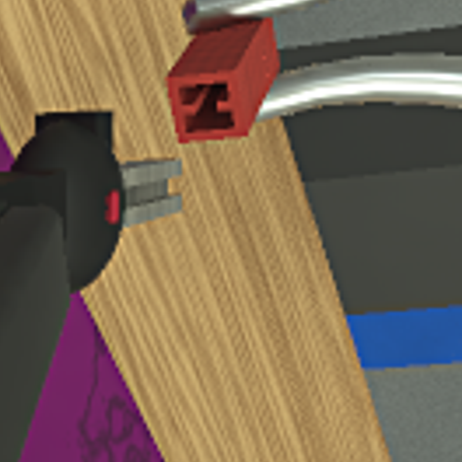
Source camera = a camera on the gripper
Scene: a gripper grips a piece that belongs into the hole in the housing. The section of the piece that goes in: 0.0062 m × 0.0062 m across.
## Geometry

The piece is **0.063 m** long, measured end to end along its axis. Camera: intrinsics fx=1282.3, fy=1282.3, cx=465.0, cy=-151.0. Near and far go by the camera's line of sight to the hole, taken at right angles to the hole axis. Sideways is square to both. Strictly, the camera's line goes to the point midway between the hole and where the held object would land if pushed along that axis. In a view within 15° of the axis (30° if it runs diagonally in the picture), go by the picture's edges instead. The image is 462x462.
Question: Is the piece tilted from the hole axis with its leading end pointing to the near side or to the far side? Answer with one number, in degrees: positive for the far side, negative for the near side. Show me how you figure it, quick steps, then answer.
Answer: Leading end at [160, 185]
20 mm back along its center line: [81, 203]
If it were straight, that would be at [108, 274]
The difference has a component of 40.7 px to the near side
At about 8.23 px/mm, that's 40.7 / 8.23 = 4.9 mm
Its rear end leans asin(4.9 / 20) = 14° that way, so its leading end points to the far side
Answer: 14
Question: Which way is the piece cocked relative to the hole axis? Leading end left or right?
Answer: right
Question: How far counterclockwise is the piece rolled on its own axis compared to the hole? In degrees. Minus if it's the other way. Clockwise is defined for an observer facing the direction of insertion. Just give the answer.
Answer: -2
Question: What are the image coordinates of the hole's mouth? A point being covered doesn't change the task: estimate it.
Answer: [206, 107]
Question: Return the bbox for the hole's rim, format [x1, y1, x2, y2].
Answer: [178, 82, 233, 132]
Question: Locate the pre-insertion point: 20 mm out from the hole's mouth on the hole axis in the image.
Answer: [168, 174]
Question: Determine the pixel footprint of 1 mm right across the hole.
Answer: 7.1
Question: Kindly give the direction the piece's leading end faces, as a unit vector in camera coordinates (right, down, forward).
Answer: [0.19, 0.16, 0.97]
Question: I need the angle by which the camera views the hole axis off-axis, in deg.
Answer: 28
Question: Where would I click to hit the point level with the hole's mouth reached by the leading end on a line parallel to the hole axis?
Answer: [206, 103]
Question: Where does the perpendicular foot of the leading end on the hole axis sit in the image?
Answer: [159, 189]
